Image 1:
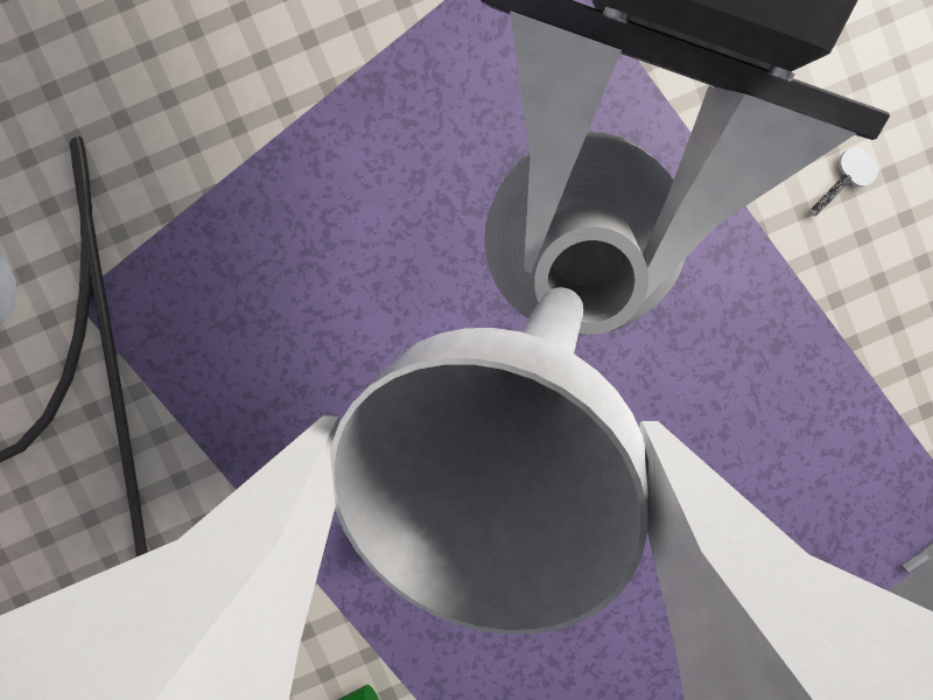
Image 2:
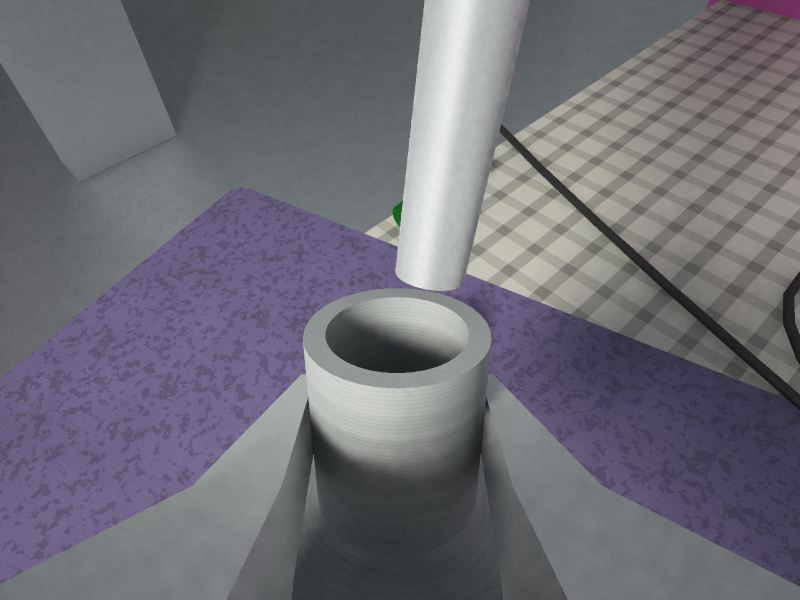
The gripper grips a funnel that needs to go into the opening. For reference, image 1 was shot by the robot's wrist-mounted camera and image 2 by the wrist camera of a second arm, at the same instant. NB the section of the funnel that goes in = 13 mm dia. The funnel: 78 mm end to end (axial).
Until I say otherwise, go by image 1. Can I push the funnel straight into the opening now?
No. Tilt the funnel's rear end 7.9° to the right, pivoting on its tip. Move the funnel 7.4 mm to the right and 4.0 mm toward the viewer. Then push it straight in.
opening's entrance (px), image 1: (590, 282)
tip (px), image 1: (561, 308)
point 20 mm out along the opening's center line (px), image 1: (595, 310)
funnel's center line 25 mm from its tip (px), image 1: (544, 349)
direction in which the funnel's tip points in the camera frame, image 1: [0.27, -0.38, 0.88]
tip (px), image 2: (429, 275)
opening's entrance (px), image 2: (397, 330)
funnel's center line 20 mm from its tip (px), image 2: (452, 139)
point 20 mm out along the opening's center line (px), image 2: (397, 195)
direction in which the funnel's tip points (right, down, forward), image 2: [-0.13, 0.90, 0.43]
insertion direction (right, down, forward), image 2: [0.00, 0.88, 0.47]
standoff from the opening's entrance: 5.4 mm
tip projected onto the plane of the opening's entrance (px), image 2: (428, 307)
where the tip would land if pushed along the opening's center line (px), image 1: (561, 301)

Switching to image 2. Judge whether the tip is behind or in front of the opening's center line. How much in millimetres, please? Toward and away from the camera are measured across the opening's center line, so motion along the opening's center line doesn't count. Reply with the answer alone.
7.0 mm behind

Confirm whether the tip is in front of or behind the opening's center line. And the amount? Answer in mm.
7.0 mm behind
